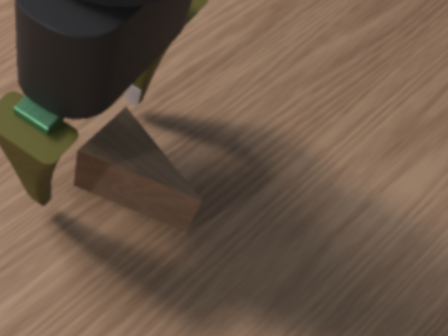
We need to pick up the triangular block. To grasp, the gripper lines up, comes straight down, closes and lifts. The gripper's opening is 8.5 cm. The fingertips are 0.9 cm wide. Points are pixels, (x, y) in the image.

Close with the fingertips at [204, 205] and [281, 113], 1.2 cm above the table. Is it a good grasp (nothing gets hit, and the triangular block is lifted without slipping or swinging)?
No
